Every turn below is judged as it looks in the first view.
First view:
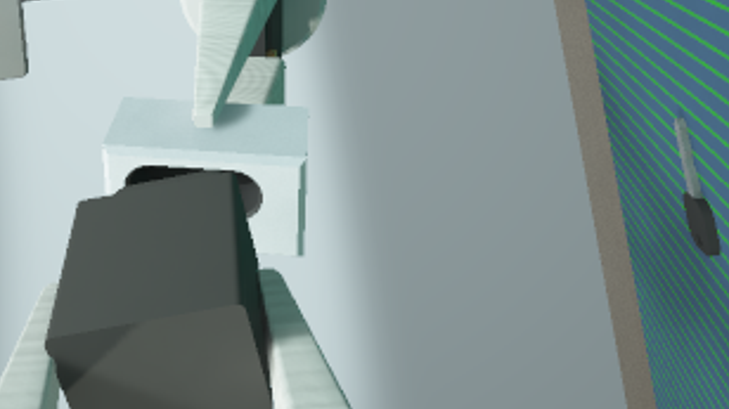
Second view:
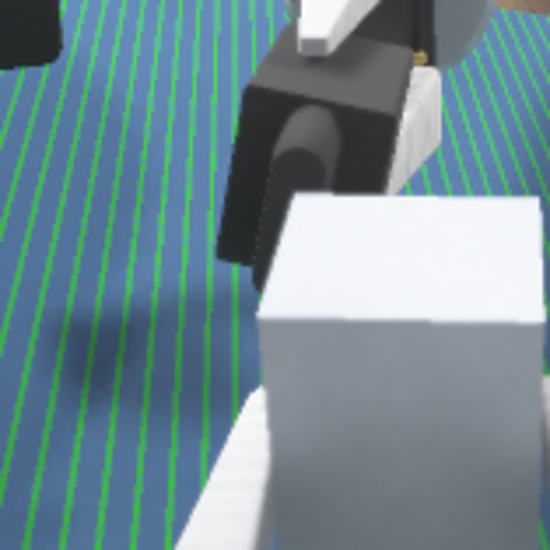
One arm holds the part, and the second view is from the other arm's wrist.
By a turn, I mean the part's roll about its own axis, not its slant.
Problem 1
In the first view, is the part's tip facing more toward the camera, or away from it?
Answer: Away
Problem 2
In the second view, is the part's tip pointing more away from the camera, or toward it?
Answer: Toward
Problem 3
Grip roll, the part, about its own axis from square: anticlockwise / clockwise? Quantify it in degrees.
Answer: 12° anticlockwise
